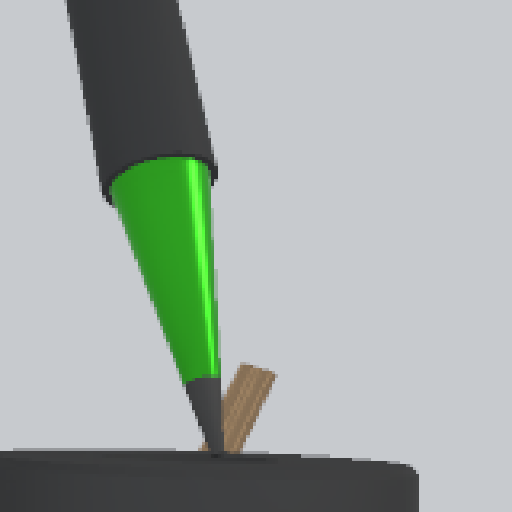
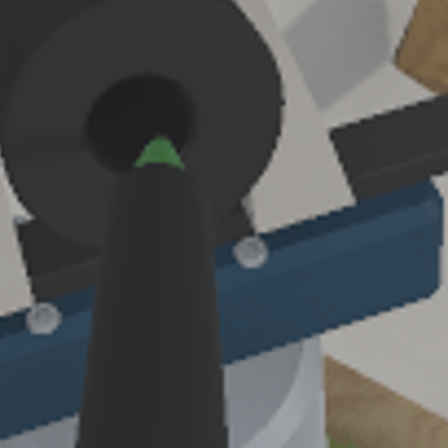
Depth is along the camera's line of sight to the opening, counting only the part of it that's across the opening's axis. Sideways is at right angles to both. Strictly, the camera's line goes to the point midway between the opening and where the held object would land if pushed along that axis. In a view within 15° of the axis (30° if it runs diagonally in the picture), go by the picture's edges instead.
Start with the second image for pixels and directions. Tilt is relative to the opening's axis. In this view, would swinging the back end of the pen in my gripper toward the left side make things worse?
Yes
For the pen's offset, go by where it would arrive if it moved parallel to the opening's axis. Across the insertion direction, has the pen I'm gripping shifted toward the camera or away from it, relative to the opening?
It has shifted away from the camera.
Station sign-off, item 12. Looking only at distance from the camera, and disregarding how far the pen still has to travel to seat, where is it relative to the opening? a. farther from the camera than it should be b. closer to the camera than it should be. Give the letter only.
a
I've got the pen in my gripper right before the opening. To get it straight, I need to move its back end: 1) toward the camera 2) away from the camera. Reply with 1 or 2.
2
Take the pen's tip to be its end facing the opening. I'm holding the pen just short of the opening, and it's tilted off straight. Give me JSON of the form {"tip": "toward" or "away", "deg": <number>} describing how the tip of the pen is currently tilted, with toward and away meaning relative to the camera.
{"tip": "away", "deg": 17}
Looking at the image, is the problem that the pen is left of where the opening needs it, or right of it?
It's right of it.
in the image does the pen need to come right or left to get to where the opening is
left
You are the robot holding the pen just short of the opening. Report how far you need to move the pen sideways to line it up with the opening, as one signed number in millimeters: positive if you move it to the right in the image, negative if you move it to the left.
-2 mm
